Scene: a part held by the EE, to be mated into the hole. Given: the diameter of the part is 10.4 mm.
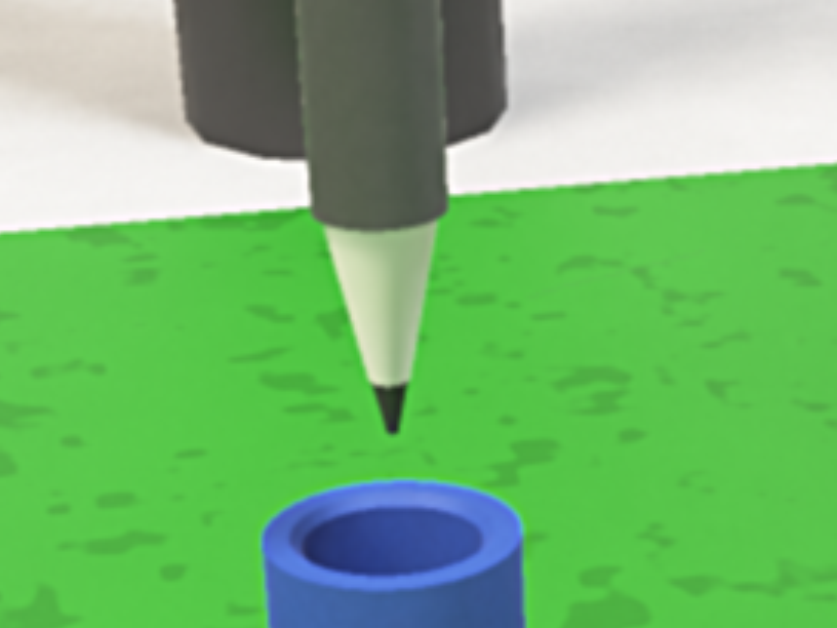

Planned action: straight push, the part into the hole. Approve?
Yes. It's lined up and straight, so guide it straight in.
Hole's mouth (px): (392, 533)
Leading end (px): (392, 432)
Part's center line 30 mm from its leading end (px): (370, 50)
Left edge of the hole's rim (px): (300, 537)
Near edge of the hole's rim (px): (394, 571)
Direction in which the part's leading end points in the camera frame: [0.00, 0.88, 0.47]
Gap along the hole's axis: 9.0 mm
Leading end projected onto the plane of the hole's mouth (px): (398, 537)
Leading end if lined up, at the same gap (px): (385, 427)
